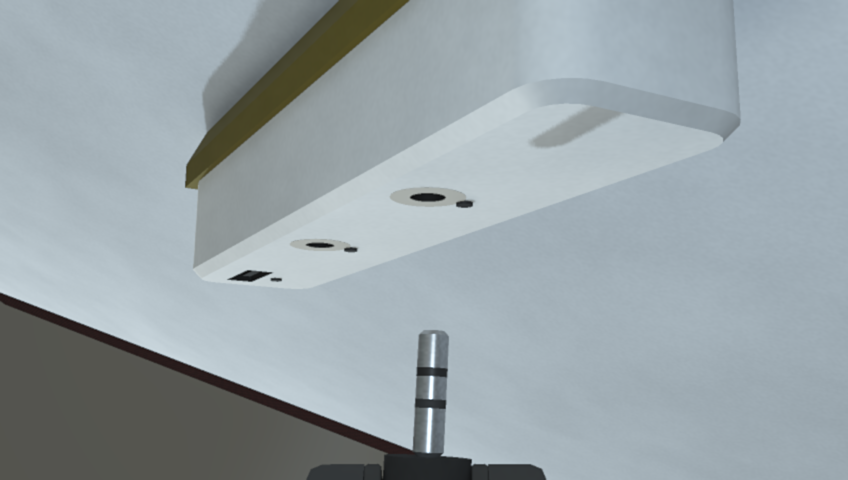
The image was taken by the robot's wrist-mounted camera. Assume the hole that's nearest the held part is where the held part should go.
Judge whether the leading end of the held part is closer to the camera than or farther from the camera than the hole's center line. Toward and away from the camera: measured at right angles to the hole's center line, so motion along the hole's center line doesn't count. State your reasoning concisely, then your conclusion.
Tip at (434, 330), hole at (427, 197)
Gap along the axis ≈ 15.1 mm
Pushed straight in, it lands at (435, 202)
Its miss has a component of 5.1 px farther from the camera
Scale that way ≈ 2.13 px/mm
Offset = 5.1 / 2.13 = 2.4 mm
Final answer: Farther
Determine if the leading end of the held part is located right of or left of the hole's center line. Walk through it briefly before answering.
Tip at (434, 330), hole at (427, 197)
Gap along the axis ≈ 15.1 mm
Pushed straight in, it lands at (435, 202)
Its miss has a component of 7.2 px right
Scale that way ≈ 8.61 px/mm
Offset = 7.2 / 8.61 = 0.8 mm
Final answer: Right
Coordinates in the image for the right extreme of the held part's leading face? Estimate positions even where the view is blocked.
(444, 331)
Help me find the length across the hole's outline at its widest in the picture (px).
36
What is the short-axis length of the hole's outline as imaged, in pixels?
9
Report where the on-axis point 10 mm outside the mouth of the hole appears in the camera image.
(427, 283)
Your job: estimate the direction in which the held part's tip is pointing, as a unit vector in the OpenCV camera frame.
[0.05, -0.98, 0.19]
